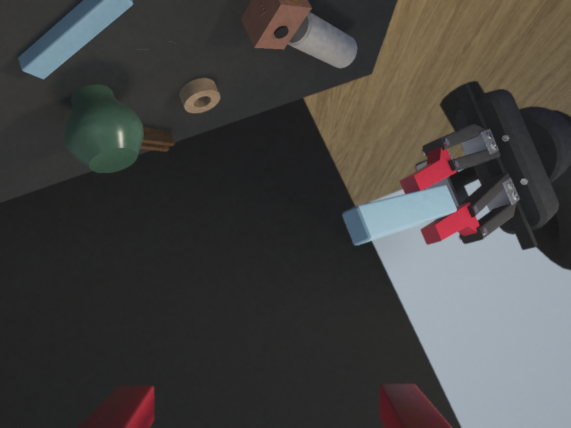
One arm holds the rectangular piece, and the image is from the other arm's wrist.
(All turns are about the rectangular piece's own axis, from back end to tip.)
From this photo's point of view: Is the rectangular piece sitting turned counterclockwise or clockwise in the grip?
counterclockwise
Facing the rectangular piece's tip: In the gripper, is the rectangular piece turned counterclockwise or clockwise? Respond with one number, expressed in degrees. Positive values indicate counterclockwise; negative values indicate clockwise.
5
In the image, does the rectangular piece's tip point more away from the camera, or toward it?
toward
